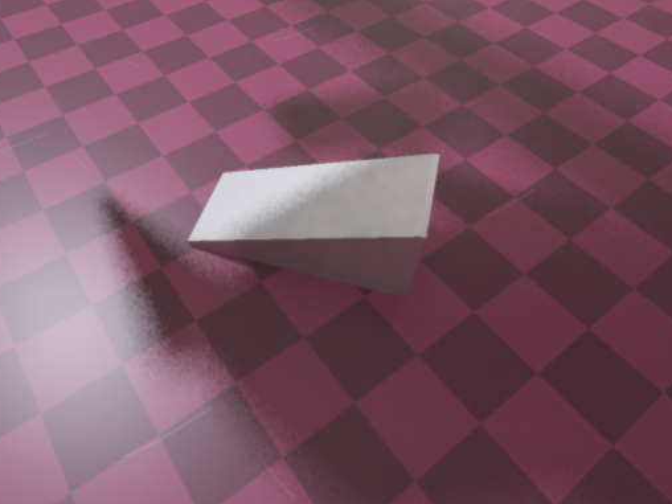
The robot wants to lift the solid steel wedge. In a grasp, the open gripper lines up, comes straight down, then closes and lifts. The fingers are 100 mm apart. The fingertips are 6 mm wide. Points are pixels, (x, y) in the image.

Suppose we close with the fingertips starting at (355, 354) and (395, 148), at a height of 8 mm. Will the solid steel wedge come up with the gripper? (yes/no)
yes
